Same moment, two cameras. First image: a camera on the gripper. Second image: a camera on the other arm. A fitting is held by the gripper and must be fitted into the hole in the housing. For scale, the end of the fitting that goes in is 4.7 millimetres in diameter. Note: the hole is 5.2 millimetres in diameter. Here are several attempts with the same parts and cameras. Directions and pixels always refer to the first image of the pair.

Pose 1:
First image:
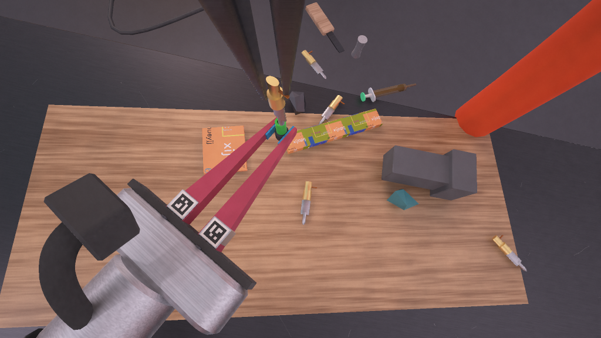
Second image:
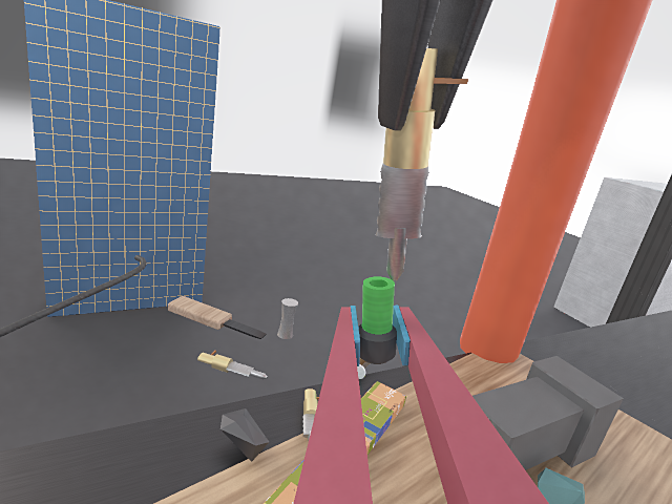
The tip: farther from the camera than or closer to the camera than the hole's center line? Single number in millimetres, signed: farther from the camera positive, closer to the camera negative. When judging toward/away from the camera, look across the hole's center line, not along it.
-4

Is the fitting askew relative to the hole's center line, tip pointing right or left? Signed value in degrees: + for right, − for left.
2

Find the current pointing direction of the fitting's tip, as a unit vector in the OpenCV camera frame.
[0.04, 0.31, 0.95]

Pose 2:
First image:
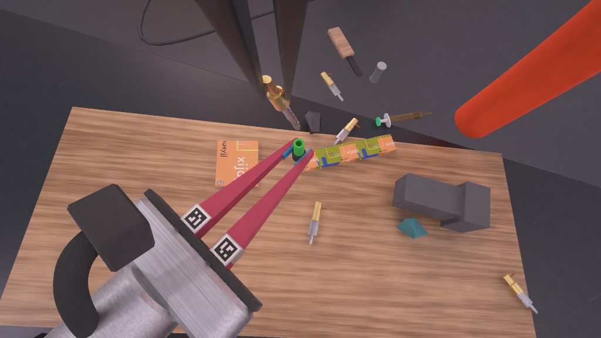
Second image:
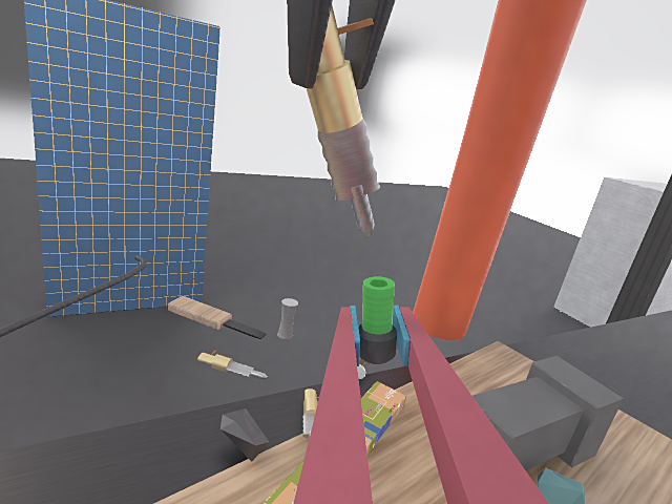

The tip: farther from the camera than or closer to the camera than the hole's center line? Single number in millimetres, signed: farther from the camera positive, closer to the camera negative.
5

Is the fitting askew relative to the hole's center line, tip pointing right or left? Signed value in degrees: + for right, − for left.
20

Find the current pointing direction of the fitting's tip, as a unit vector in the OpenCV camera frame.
[0.35, 0.41, 0.84]
